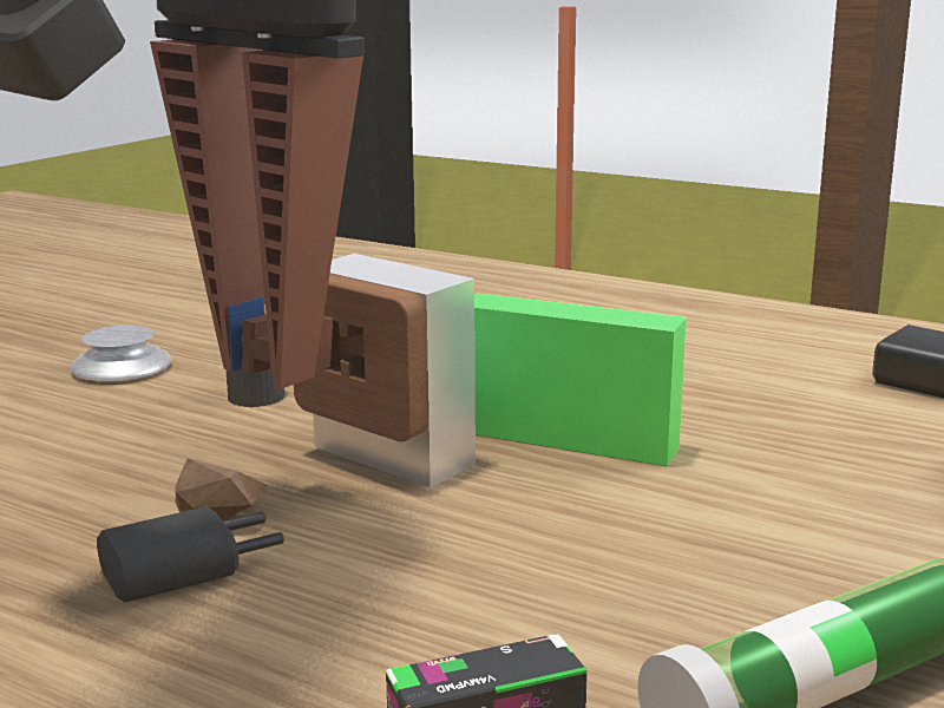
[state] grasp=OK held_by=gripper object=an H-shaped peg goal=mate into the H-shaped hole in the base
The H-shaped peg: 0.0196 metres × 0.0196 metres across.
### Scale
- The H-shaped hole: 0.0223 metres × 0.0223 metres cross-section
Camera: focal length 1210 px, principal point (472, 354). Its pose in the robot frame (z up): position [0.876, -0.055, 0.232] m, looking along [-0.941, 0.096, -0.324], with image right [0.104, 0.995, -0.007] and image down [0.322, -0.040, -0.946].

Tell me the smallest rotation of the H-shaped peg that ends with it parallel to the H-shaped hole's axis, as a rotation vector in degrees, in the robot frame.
[5, 5, -9]

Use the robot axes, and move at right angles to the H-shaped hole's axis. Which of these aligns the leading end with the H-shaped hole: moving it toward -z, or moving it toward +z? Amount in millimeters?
10.0 mm -z

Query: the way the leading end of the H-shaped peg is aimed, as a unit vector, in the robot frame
[-0.80, 0.59, -0.12]

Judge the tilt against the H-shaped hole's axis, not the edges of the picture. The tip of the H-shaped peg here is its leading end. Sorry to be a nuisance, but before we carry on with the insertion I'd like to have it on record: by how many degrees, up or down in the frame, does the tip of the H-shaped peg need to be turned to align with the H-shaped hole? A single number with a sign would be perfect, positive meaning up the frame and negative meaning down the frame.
+2°

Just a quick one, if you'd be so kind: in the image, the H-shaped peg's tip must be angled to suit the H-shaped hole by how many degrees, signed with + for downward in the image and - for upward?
-2°

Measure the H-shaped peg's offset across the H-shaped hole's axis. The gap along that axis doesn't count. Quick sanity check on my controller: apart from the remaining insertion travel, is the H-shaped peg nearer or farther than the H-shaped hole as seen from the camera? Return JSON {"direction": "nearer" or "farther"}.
{"direction": "nearer"}

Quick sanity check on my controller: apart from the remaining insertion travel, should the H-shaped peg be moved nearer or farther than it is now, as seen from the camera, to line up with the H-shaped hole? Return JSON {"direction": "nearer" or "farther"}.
{"direction": "farther"}

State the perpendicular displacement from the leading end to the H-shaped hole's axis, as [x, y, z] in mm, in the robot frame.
[-0.8, -0.8, -10.0]

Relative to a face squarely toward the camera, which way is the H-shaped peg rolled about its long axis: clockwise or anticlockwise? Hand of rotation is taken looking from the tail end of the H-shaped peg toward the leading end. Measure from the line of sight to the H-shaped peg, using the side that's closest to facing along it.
clockwise

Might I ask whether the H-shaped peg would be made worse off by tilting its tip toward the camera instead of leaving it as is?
No
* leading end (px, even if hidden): (313, 337)
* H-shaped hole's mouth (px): (343, 349)
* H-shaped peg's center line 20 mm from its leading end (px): (281, 345)
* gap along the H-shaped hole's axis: 17.4 mm
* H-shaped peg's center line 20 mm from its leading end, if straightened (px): (275, 350)
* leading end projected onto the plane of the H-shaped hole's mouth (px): (344, 326)
